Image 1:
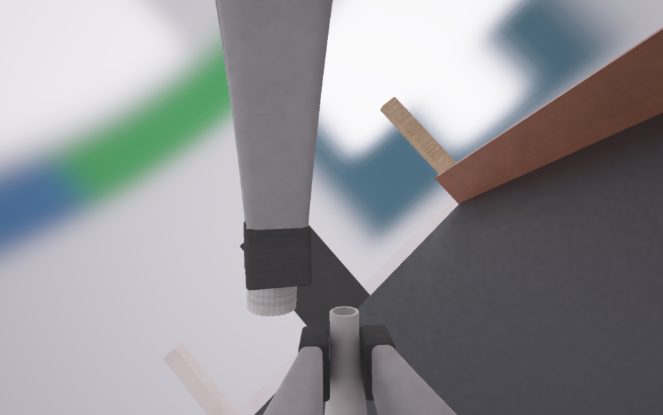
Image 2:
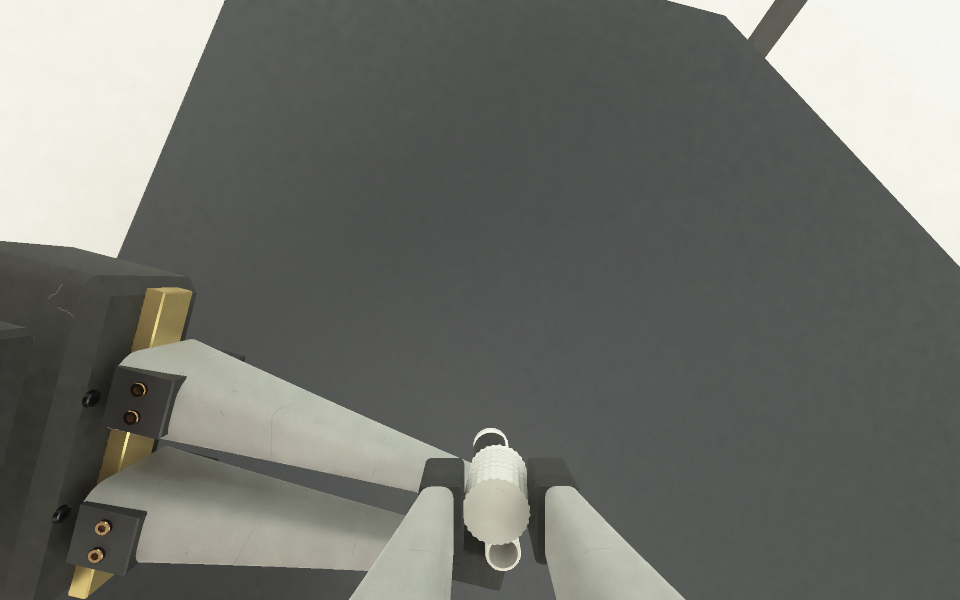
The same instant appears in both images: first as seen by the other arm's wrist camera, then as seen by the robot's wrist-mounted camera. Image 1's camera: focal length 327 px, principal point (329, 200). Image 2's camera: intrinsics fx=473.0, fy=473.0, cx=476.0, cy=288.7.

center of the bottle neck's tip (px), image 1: (344, 311)
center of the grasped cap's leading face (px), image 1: (271, 306)
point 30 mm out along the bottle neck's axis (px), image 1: (343, 229)
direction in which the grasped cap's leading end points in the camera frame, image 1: [-0.04, 1.00, 0.07]
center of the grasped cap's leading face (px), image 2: (497, 472)
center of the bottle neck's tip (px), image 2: (503, 553)
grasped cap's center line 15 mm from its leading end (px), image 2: (496, 498)
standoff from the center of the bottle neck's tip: 5.2 mm
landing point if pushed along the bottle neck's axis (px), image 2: (496, 465)
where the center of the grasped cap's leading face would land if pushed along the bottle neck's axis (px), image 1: (272, 321)
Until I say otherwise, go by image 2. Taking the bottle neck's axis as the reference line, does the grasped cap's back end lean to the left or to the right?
left
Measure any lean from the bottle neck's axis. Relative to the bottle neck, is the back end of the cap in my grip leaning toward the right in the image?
No
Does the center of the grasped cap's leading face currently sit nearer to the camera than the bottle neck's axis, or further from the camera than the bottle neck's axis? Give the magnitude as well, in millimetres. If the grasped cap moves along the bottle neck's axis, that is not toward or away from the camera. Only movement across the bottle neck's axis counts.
26.5 mm nearer
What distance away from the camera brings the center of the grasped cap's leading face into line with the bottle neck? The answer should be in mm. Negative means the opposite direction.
26.5
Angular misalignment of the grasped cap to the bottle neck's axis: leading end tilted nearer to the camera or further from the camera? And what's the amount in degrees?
1 degree nearer
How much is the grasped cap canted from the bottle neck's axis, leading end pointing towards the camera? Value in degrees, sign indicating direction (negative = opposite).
1
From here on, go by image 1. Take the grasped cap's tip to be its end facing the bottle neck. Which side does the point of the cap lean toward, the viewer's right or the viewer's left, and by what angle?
The viewer's left, 3°
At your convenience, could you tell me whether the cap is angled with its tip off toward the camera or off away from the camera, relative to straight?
Away
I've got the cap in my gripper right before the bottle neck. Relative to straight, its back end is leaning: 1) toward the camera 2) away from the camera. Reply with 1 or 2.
1
